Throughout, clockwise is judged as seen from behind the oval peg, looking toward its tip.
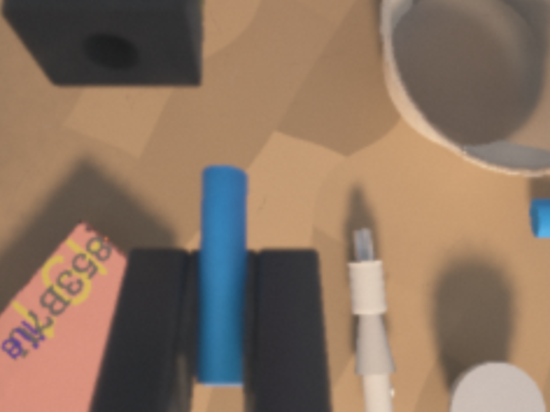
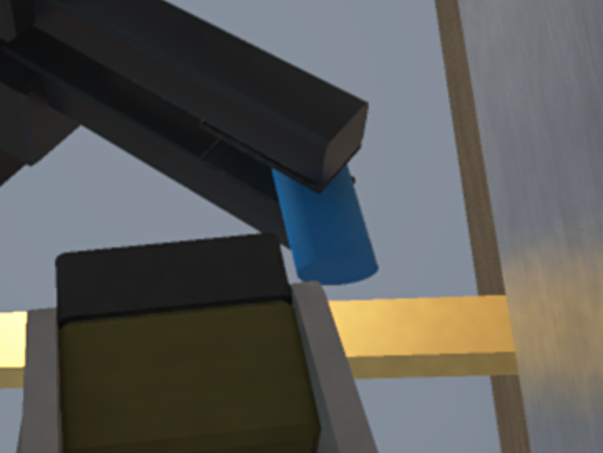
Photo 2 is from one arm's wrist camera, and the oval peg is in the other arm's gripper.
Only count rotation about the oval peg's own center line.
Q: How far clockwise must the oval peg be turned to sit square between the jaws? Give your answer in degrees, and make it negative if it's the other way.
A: 6.1
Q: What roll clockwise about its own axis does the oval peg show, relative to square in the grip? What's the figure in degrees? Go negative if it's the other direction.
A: -6.1
